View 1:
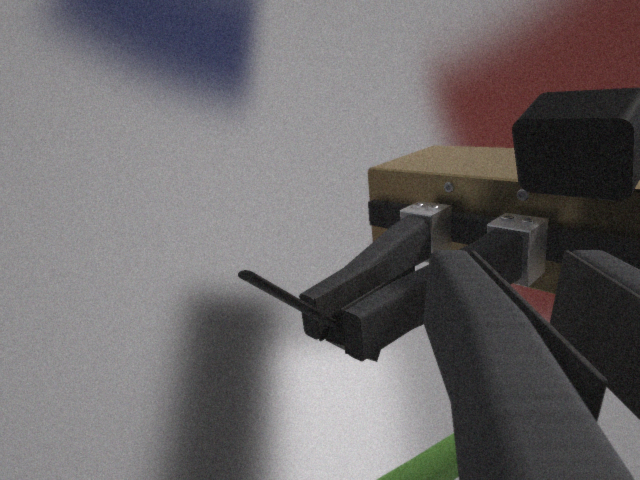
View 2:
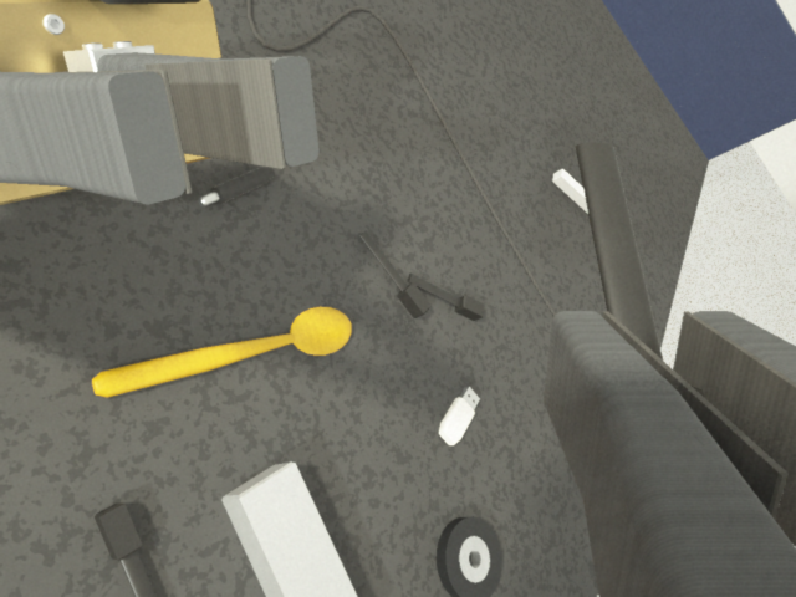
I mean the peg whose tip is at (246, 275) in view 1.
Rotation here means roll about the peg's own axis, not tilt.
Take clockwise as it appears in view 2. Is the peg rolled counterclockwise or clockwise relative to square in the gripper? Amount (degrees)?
Clockwise, 7°
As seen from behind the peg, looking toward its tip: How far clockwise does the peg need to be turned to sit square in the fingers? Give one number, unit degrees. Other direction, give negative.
-7
